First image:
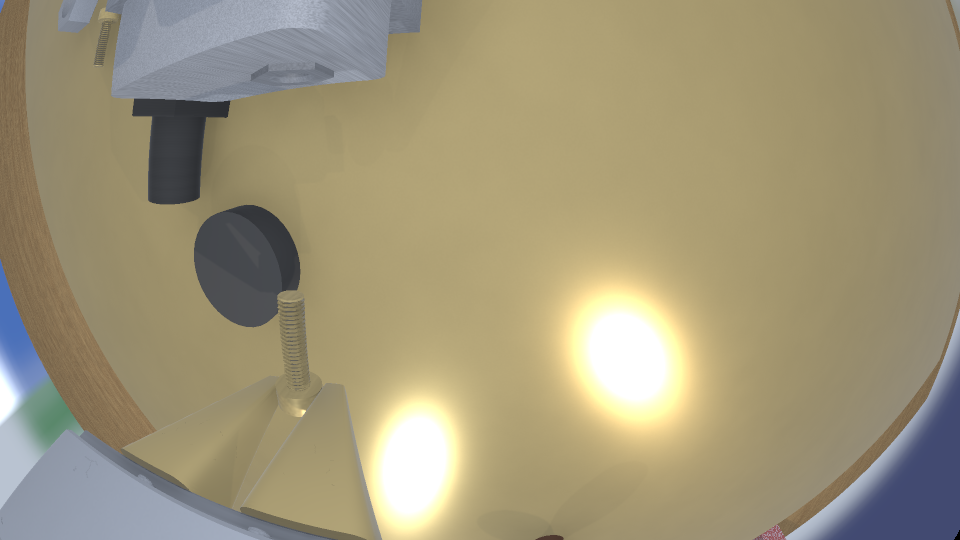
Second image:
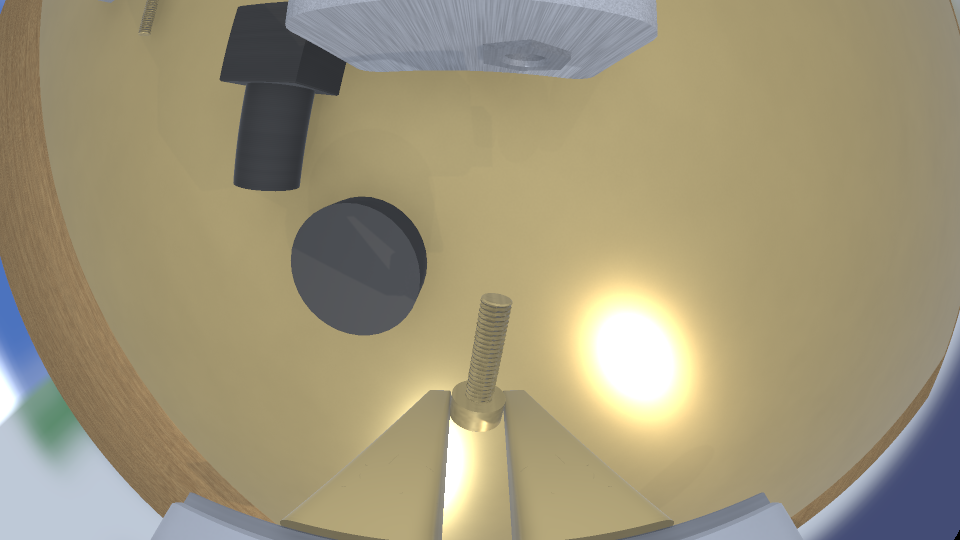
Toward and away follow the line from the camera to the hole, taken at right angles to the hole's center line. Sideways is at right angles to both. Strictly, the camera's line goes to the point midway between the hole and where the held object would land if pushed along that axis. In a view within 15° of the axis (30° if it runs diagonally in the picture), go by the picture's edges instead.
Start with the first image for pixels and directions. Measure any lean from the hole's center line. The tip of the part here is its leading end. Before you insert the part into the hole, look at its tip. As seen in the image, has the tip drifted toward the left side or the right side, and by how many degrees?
The right side, 7 degrees

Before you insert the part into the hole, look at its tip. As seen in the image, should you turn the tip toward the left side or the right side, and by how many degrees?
The left side, 7 degrees

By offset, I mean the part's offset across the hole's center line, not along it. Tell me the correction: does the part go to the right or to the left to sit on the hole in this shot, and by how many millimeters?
To the right, 3.3 millimeters
